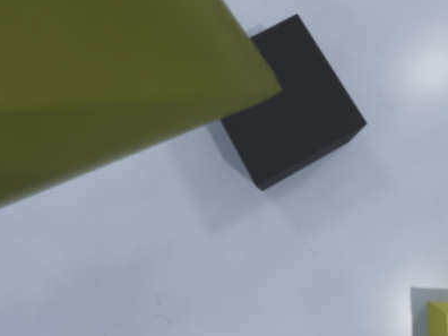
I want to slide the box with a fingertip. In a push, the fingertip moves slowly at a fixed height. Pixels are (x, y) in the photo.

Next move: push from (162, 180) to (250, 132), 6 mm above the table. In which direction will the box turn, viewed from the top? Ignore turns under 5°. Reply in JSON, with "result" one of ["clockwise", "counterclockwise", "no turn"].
{"result": "no turn"}
